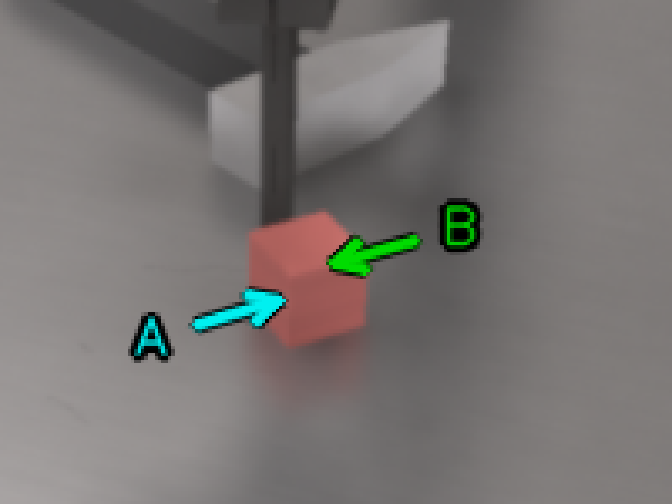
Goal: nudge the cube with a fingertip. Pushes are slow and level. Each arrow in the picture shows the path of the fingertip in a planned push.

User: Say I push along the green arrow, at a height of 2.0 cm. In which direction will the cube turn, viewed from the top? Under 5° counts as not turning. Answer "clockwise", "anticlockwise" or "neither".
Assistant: clockwise
